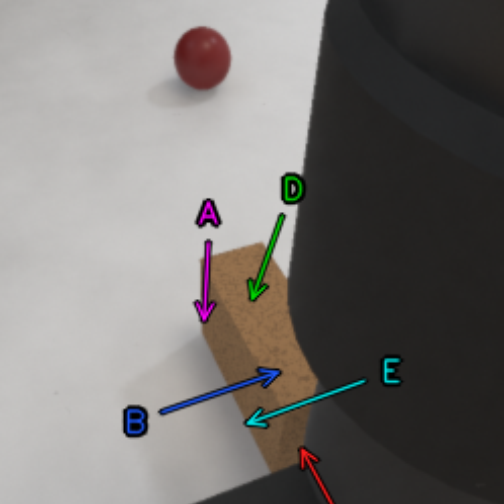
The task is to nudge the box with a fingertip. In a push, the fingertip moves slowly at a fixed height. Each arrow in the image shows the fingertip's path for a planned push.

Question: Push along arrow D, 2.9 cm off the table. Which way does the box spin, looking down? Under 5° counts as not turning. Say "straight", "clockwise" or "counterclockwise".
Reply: counterclockwise
